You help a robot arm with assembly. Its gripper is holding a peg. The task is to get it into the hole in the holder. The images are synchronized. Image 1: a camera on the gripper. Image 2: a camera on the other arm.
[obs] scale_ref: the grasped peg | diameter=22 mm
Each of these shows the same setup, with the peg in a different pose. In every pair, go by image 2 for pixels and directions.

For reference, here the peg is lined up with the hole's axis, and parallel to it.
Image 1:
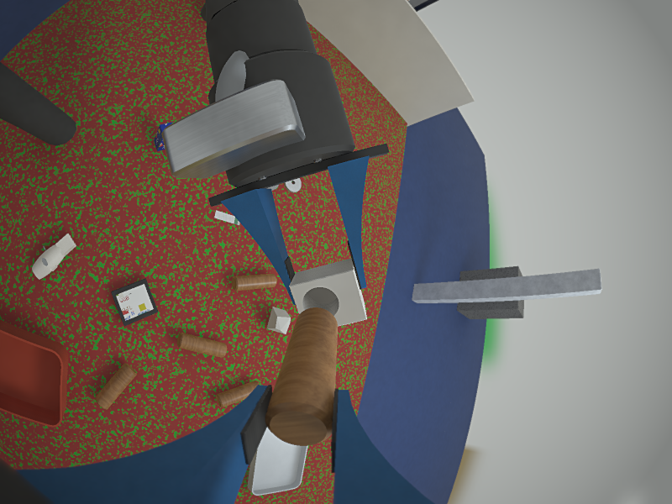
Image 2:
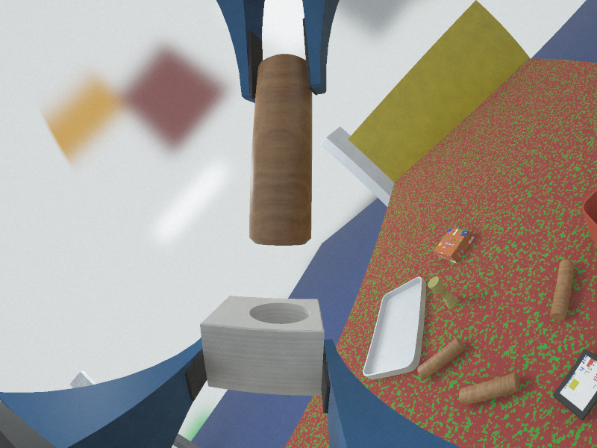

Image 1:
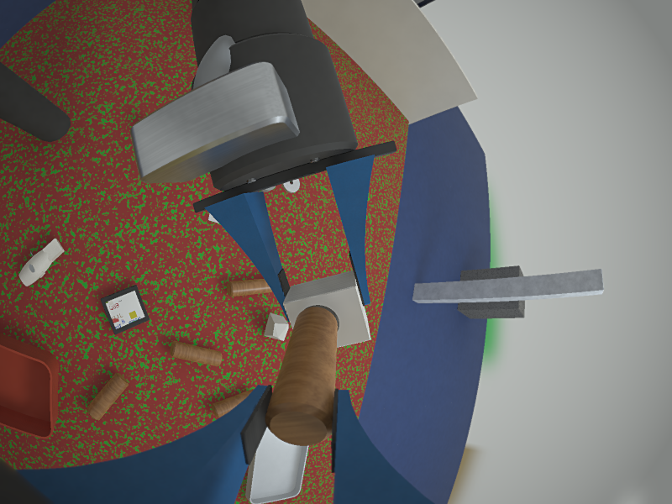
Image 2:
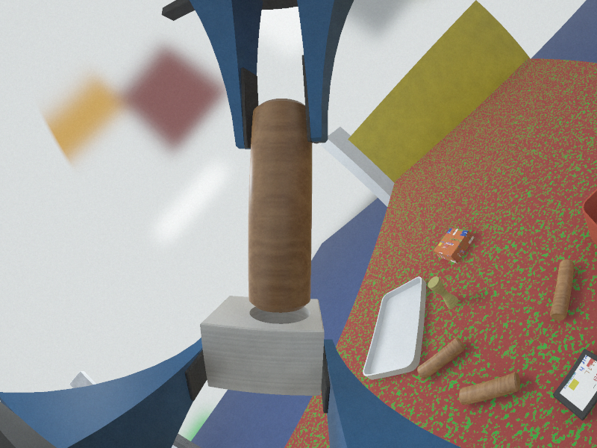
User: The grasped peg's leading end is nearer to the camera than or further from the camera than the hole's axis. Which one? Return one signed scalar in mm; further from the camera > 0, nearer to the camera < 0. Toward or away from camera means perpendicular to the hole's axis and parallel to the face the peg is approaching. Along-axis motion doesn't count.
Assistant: -2

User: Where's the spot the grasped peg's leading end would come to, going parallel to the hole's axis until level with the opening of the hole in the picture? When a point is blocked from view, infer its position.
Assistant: (279, 314)

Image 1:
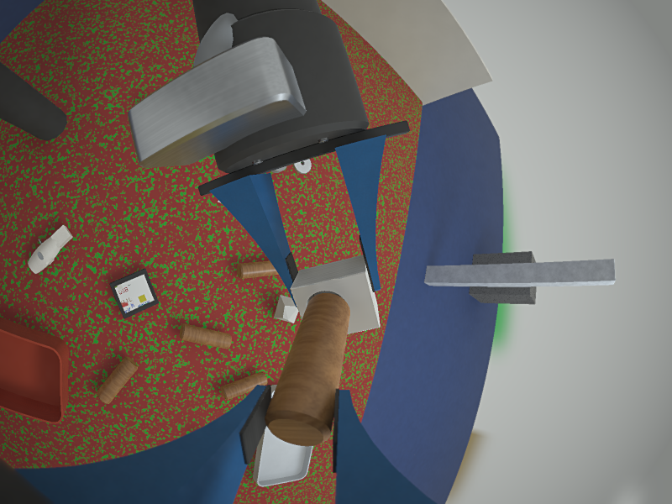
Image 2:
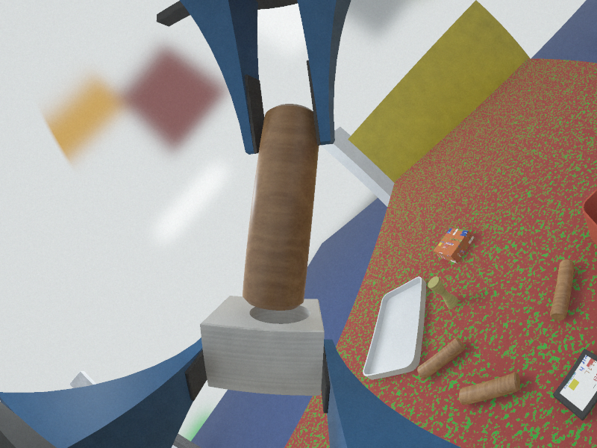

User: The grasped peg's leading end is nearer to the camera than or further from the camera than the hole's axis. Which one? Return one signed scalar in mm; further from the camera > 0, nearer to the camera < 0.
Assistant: -2

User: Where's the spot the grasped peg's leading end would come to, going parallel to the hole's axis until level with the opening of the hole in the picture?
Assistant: (272, 314)

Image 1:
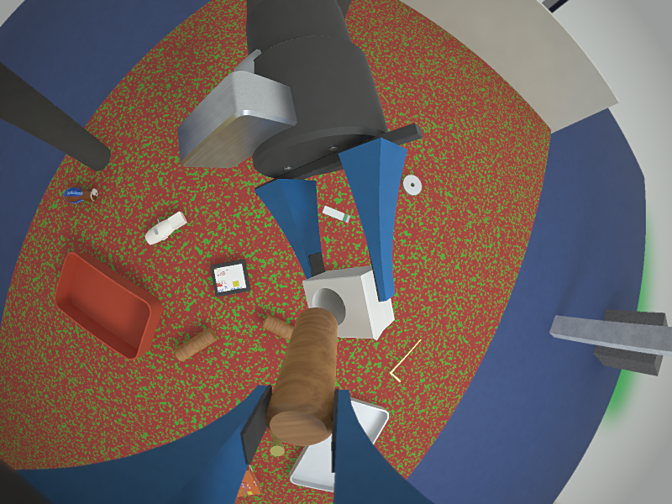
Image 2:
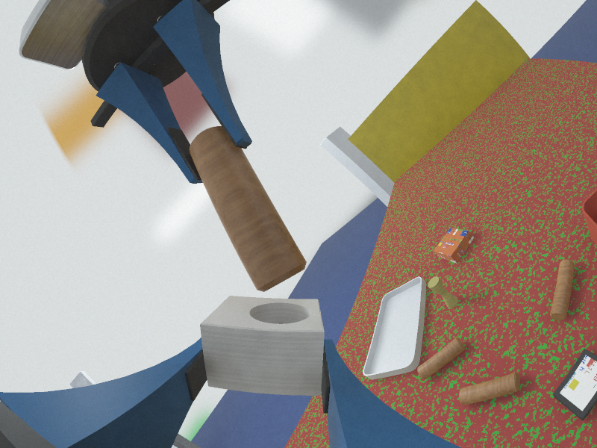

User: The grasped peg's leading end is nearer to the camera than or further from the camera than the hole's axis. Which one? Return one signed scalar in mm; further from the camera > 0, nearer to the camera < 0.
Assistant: 6

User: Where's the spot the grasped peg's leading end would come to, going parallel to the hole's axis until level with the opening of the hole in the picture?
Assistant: (284, 307)

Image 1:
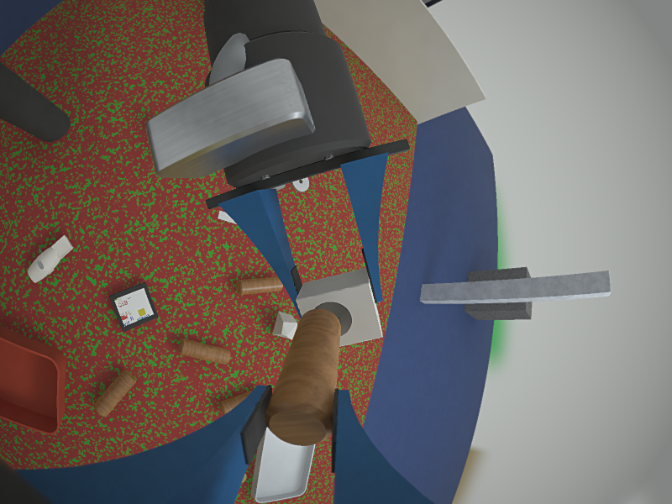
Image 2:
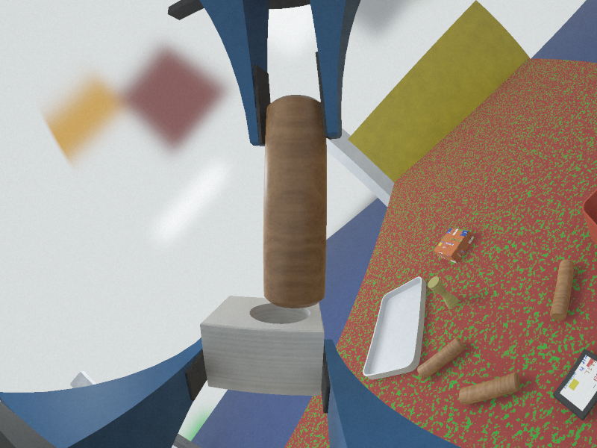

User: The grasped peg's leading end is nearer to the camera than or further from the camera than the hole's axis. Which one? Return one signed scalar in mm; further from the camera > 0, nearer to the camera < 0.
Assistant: -1

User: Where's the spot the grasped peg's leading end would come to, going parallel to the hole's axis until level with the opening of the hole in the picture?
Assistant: (294, 313)

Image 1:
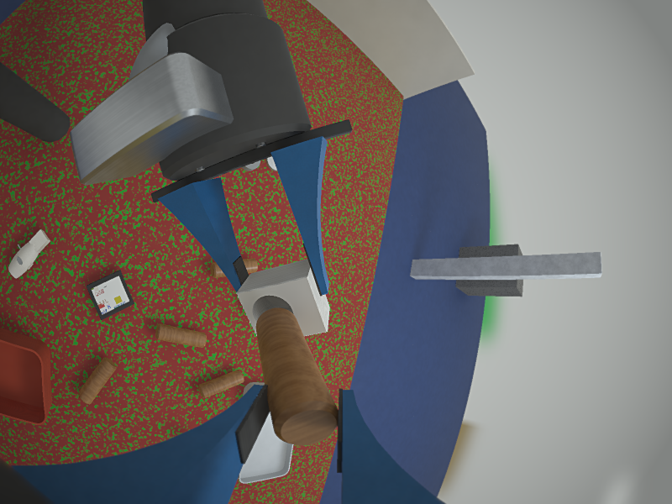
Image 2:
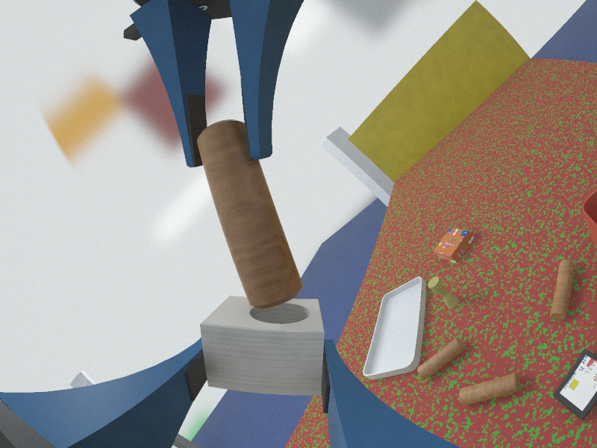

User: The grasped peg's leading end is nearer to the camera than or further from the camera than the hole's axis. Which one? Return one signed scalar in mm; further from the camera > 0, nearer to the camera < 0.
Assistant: 5

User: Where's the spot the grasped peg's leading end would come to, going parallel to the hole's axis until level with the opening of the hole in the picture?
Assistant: (278, 307)
